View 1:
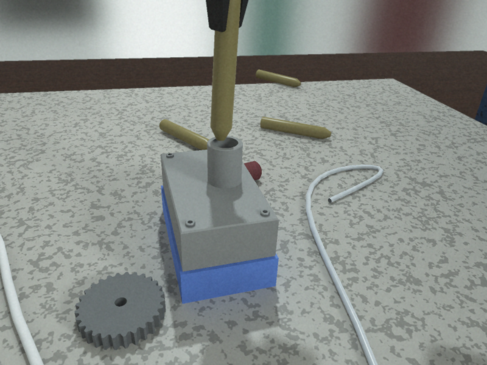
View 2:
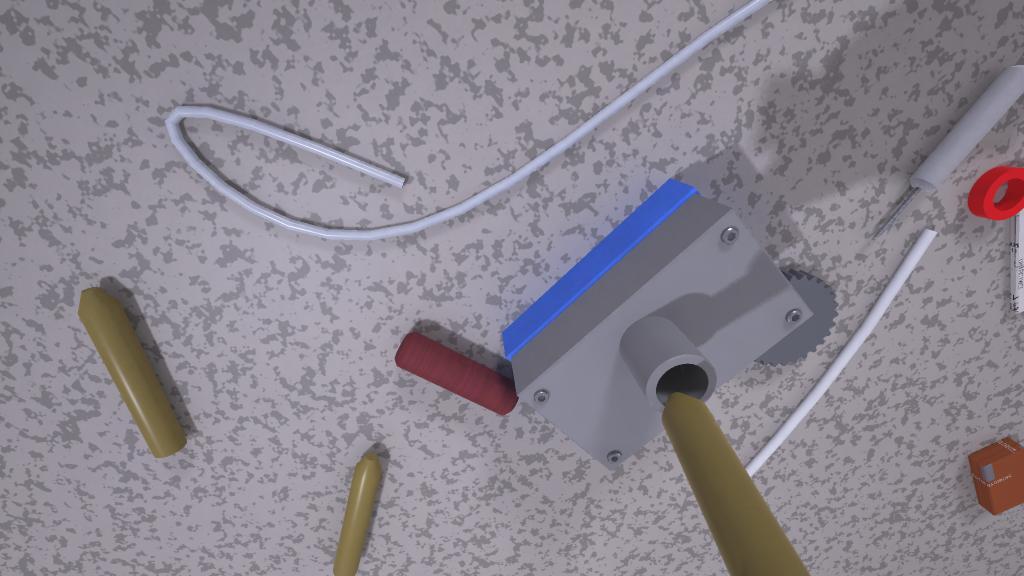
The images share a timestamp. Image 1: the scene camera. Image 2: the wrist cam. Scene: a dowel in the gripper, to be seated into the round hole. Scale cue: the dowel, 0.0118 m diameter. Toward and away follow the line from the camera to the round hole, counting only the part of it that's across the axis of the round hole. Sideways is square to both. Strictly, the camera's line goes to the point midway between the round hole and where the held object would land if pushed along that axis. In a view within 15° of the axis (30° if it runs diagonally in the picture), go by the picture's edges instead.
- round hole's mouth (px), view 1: [225, 142]
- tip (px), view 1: [220, 139]
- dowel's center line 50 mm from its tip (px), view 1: [225, 44]
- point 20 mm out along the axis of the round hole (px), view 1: [225, 107]
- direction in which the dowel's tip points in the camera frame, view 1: [-0.08, 0.90, 0.42]
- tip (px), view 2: [676, 399]
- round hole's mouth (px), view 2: [682, 386]
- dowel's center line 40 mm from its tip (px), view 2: [745, 530]
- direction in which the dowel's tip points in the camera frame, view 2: [0.02, -0.38, 0.92]
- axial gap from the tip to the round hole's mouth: 0 mm
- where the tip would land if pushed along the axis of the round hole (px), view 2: [675, 398]
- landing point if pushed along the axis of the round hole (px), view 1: [220, 140]
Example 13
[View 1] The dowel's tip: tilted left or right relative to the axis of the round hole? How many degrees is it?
left, 3°
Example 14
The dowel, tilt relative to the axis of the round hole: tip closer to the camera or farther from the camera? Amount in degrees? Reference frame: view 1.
closer, 5°
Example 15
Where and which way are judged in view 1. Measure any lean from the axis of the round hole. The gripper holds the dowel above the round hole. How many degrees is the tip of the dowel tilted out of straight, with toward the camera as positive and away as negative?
+5°
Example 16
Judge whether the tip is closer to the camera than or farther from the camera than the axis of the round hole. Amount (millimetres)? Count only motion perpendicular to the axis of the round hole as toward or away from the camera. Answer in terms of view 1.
farther, 3 mm
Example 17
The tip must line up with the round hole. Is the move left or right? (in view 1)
right
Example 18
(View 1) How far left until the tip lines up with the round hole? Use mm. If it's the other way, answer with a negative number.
-2
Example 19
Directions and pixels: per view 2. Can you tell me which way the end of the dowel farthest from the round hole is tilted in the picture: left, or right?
Left
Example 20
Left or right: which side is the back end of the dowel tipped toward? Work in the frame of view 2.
Left
